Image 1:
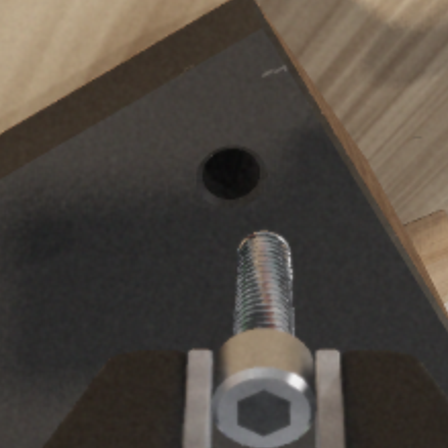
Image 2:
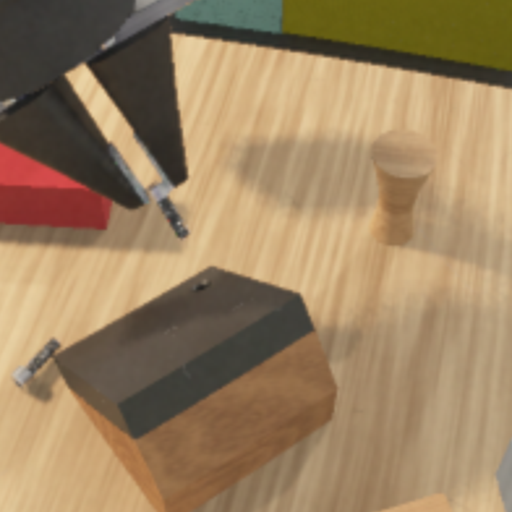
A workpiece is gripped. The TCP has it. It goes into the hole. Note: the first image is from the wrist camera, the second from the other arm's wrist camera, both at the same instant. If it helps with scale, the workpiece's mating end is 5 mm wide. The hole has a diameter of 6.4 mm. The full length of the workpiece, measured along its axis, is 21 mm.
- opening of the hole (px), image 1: [232, 177]
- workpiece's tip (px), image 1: [263, 252]
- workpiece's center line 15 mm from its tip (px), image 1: [263, 358]
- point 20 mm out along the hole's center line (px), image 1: [253, 281]
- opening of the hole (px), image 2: [201, 286]
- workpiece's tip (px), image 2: [184, 236]
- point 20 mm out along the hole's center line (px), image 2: [179, 235]
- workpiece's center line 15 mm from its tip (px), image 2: [162, 199]
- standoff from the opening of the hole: 18.4 mm
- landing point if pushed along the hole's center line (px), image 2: [204, 282]
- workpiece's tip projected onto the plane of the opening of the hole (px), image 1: [242, 161]

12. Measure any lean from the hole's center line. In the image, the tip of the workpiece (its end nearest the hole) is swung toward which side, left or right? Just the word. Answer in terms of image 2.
right

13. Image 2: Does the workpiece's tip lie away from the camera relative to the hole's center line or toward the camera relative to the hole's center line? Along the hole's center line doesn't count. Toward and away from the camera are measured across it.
away

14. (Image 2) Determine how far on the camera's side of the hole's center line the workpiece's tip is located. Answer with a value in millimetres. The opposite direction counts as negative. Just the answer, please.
-1.7
